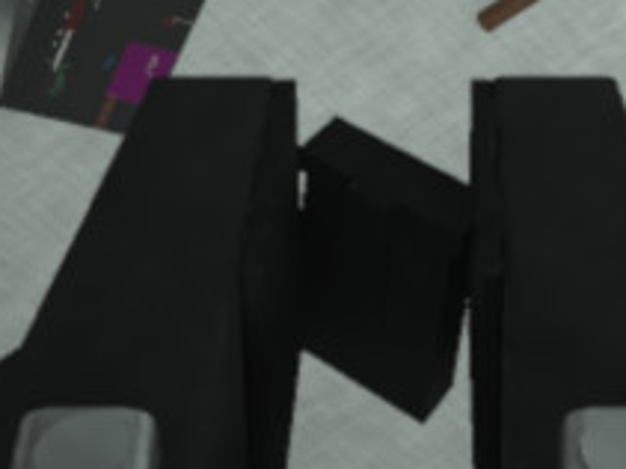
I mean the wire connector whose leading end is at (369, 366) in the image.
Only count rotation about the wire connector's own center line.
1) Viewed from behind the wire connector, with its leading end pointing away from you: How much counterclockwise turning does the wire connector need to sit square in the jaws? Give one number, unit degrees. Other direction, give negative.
31.6
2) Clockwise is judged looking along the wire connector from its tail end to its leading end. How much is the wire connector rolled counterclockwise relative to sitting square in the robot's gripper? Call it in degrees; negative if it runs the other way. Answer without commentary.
-31.6
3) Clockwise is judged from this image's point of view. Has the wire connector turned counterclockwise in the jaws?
no
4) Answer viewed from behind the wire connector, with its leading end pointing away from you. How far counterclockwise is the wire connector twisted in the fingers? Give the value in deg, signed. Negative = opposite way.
-31.6
